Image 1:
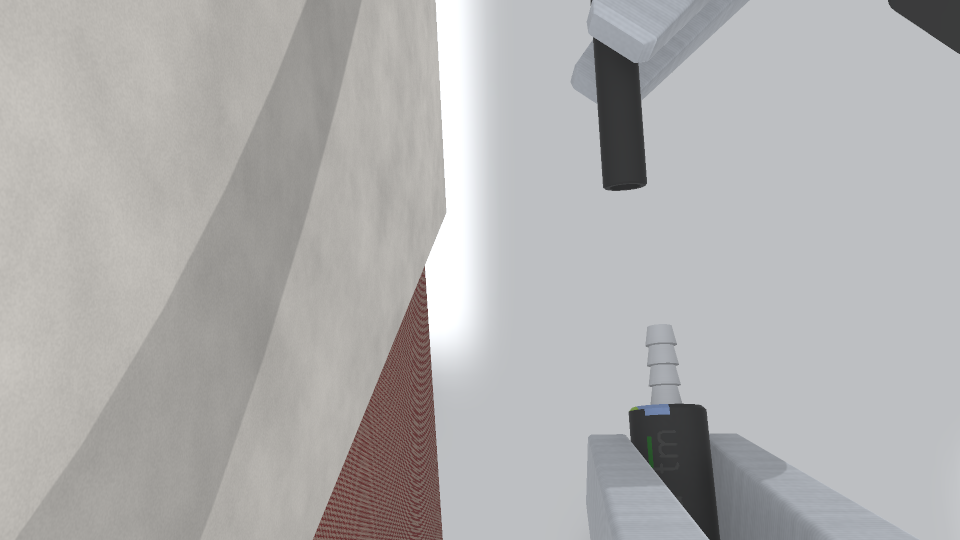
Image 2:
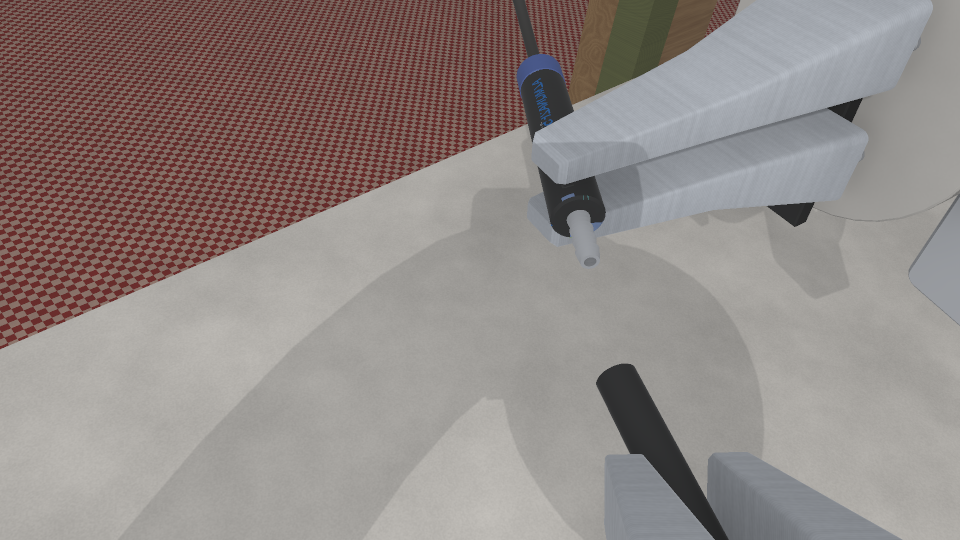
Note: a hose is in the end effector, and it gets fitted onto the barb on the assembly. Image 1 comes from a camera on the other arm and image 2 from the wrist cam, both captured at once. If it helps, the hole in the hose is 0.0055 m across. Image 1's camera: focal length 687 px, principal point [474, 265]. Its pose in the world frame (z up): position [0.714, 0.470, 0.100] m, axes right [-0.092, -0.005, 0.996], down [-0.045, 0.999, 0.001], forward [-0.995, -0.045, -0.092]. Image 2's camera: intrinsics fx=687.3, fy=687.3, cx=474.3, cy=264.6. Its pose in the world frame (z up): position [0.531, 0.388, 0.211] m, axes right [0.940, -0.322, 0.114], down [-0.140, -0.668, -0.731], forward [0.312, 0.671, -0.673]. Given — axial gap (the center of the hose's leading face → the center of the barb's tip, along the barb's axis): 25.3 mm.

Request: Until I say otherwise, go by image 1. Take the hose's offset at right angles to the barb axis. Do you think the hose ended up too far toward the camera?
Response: Yes

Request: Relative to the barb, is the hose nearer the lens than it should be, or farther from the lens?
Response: Nearer

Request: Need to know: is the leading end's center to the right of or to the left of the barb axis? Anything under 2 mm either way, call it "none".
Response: left

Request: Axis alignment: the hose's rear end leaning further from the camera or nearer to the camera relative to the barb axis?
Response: nearer

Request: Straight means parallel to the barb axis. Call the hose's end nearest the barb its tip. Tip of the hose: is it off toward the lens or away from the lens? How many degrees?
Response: Away from the lens, 13°

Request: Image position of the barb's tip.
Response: [659, 326]

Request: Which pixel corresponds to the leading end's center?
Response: [625, 187]

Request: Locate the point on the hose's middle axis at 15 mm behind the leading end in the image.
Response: [619, 104]

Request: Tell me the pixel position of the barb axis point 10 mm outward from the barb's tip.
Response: [654, 269]

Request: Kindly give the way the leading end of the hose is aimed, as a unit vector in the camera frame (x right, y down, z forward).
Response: [0.05, 1.00, -0.07]

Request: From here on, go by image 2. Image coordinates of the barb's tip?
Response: [590, 261]

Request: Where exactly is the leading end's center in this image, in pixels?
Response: [615, 375]

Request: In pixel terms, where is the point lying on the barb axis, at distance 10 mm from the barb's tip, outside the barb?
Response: [600, 298]

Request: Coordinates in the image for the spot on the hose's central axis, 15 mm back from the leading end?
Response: [652, 448]

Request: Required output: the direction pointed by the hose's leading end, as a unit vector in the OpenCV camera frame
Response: [-0.29, -0.71, 0.64]

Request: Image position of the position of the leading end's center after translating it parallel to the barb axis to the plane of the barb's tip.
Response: [588, 275]

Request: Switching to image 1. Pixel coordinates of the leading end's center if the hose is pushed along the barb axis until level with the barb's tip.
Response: [636, 326]
